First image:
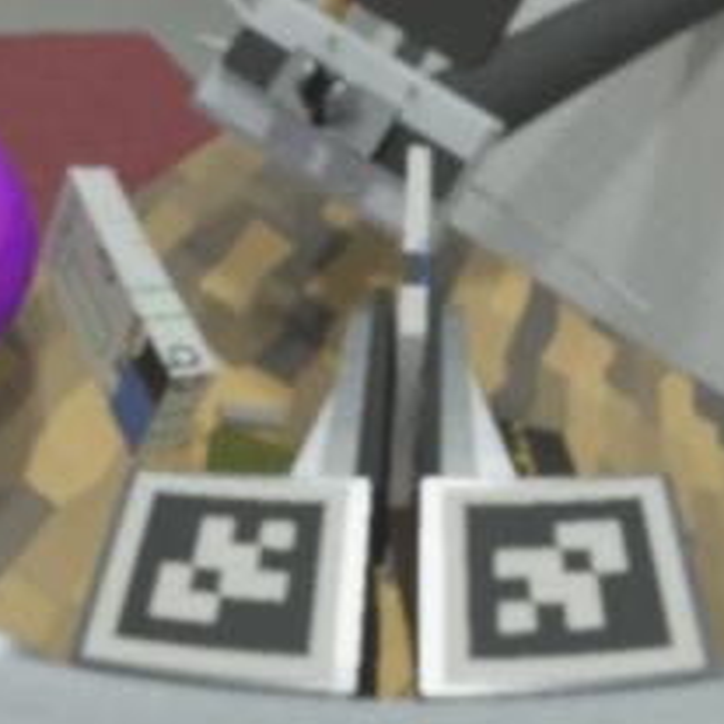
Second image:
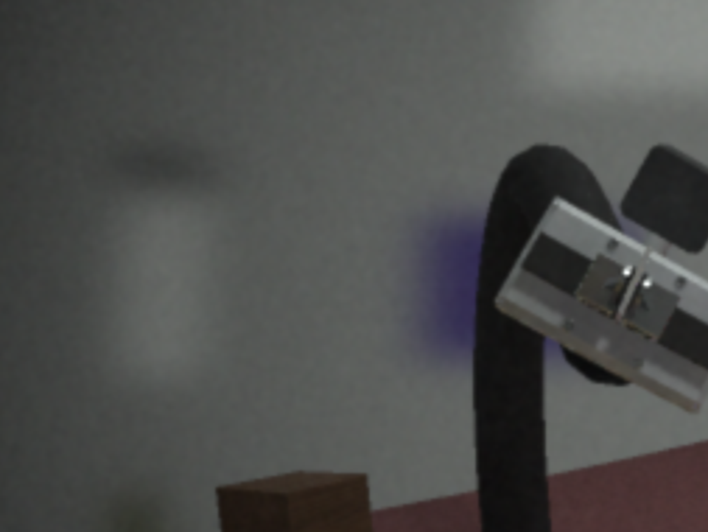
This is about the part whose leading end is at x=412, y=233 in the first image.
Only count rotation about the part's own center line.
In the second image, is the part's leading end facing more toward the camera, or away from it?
Toward
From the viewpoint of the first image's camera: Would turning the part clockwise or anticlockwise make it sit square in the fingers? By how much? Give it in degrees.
Anticlockwise, 5°
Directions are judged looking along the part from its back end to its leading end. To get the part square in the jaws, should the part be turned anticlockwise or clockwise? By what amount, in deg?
Anticlockwise, 5°
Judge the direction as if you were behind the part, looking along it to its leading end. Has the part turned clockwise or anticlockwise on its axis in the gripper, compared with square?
Clockwise
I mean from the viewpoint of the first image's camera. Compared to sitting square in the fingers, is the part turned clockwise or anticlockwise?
Clockwise
